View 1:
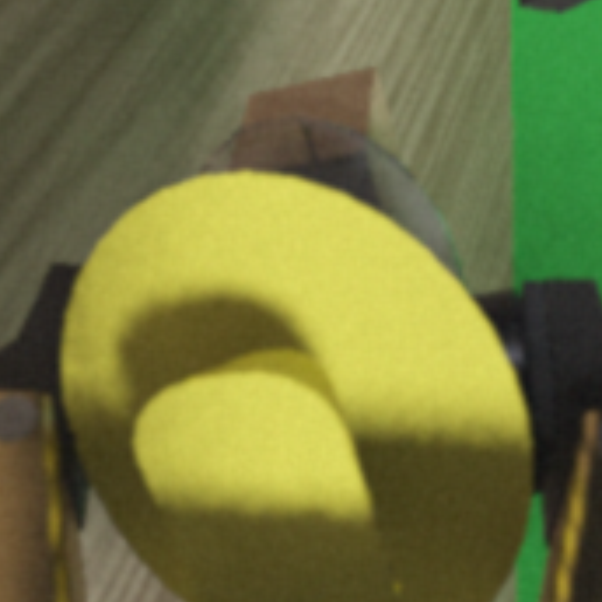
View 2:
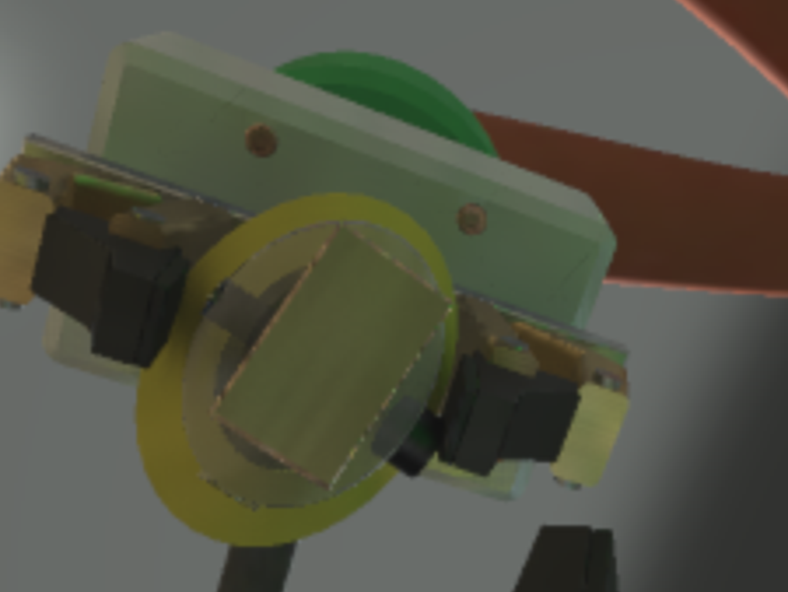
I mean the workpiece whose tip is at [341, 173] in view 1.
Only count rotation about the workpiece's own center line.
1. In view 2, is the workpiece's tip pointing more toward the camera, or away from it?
toward
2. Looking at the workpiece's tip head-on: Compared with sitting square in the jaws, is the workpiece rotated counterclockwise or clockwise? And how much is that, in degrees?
clockwise, 16°
